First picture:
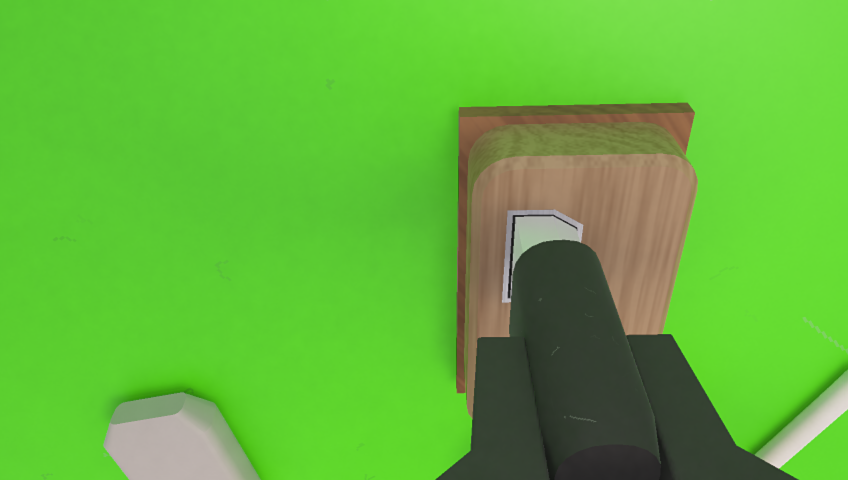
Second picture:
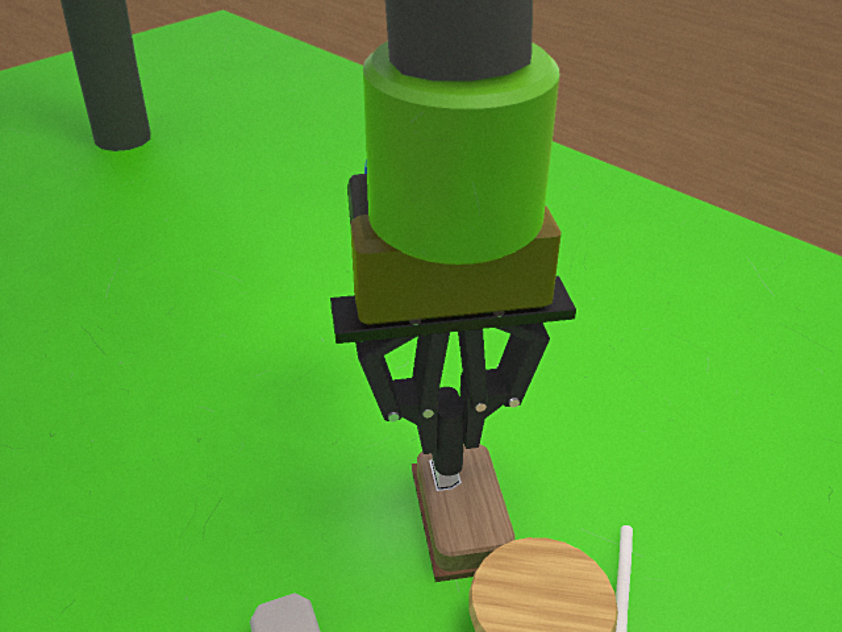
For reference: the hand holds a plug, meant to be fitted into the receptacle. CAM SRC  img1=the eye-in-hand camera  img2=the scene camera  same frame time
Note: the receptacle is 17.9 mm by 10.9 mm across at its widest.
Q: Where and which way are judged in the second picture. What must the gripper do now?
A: It's lined up and straight, so push it straight in.
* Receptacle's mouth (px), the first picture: (541, 257)
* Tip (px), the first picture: (542, 257)
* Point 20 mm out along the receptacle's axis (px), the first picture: (560, 338)
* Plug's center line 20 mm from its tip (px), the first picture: (561, 337)
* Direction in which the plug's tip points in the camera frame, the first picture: [0.00, -0.58, 0.82]
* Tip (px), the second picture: (445, 473)
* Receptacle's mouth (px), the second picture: (445, 473)
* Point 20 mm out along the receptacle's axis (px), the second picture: (446, 445)
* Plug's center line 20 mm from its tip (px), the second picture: (446, 444)
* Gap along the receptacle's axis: 0.2 mm
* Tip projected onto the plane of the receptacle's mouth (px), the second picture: (445, 473)
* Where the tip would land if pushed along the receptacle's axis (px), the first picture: (542, 256)

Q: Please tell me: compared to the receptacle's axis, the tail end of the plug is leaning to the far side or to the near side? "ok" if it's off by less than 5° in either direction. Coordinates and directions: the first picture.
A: ok
